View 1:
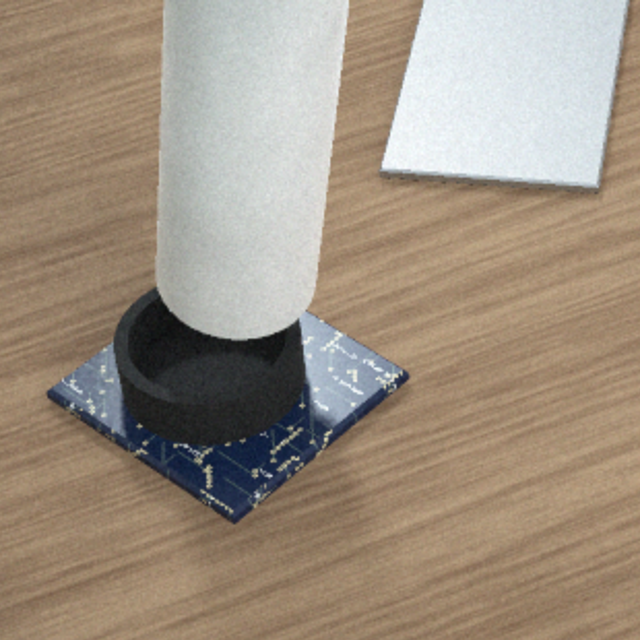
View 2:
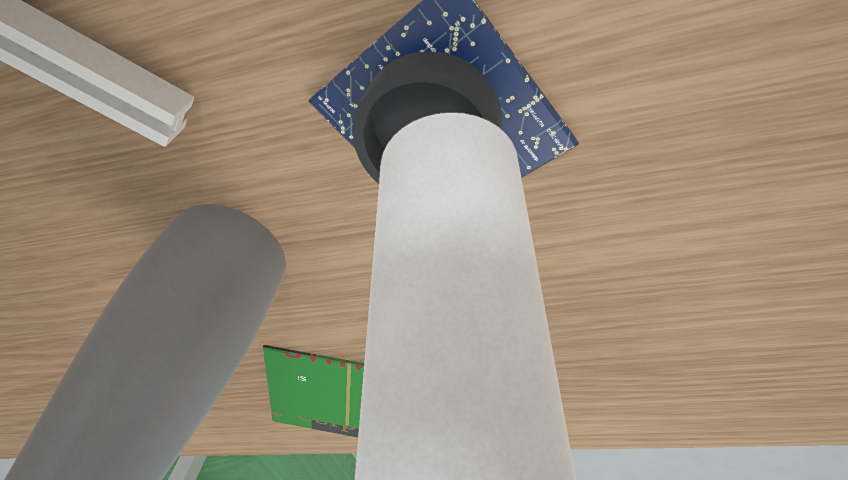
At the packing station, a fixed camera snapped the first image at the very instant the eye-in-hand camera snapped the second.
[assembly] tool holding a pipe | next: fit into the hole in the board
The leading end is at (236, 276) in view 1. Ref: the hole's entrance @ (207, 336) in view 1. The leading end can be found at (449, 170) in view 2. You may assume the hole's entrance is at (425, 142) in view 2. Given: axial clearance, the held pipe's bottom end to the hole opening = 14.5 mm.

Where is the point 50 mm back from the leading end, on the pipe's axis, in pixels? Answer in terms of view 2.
(458, 356)
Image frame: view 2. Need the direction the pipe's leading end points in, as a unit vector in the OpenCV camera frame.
[0.00, -0.74, 0.67]
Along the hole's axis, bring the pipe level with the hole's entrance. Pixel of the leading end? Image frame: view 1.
(243, 327)
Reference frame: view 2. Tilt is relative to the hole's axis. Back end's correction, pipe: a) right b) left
b
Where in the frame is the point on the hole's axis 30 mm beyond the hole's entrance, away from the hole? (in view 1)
(190, 229)
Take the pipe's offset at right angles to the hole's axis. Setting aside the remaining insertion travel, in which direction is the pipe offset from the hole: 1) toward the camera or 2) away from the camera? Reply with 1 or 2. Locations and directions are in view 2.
1
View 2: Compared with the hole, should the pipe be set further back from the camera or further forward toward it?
Further back
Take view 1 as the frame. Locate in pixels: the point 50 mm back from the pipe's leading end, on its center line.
(248, 104)
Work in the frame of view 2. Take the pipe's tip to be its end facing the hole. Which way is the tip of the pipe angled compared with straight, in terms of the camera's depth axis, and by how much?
Toward the camera, 6°
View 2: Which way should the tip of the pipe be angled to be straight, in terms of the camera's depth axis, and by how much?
Away from the camera, 6°
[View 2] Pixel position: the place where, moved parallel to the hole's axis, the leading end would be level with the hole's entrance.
(455, 140)
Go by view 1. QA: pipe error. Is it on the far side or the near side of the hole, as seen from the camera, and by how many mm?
Far side, 1.2 mm
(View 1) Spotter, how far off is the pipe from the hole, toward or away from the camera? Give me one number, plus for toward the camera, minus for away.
-1.2 mm
